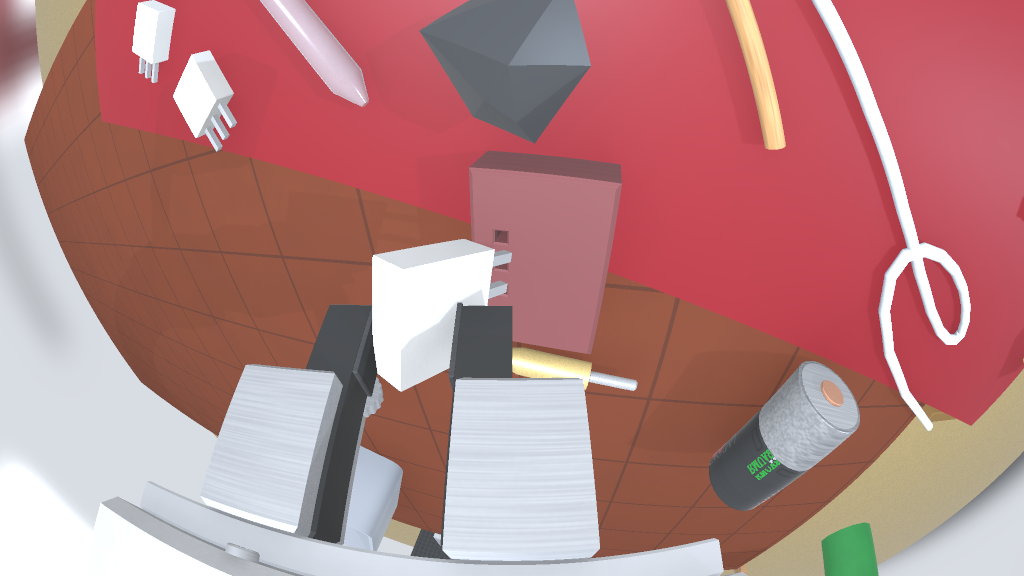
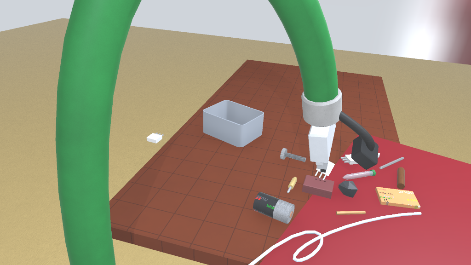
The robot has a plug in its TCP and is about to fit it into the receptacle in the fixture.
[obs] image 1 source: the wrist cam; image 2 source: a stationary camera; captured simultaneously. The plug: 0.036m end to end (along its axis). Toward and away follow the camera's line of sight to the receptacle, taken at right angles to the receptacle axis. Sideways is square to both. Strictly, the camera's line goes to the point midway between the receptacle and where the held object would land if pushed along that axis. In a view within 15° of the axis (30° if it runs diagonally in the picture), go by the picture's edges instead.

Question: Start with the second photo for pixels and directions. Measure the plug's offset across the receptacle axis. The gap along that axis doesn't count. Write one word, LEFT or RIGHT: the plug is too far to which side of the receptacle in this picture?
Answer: LEFT

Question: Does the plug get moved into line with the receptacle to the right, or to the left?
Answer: right

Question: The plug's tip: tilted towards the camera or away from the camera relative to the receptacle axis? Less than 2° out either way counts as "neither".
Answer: Towards

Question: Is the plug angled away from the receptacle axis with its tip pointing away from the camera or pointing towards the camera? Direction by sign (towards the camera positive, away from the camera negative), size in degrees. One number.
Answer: +24.2

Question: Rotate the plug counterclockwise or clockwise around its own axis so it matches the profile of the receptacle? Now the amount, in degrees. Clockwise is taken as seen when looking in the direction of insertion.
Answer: Counterclockwise, 0.3°

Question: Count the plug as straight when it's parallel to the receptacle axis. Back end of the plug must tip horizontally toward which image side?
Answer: Left

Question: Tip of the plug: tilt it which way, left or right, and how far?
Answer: 17.0° to the right

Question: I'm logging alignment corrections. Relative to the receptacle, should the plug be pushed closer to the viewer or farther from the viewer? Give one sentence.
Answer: It should be pushed farther from the viewer.

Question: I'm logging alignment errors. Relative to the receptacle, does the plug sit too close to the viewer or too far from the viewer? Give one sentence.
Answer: It sits too close to the viewer.
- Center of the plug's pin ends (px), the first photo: (503, 286)
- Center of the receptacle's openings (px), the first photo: (500, 264)
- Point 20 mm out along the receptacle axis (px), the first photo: (477, 312)
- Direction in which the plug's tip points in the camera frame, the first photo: [0.59, -0.21, 0.78]
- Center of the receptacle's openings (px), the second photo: (320, 180)
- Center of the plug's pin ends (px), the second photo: (319, 177)
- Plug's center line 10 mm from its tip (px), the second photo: (321, 173)
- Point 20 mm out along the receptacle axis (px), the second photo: (322, 171)
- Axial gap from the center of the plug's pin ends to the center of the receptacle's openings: 5.9 mm
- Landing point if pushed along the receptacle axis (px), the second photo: (318, 180)
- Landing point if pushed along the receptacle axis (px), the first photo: (508, 273)

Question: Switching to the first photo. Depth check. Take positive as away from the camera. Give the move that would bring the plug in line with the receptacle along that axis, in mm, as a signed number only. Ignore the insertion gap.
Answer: -1.5

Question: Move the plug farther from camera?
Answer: No
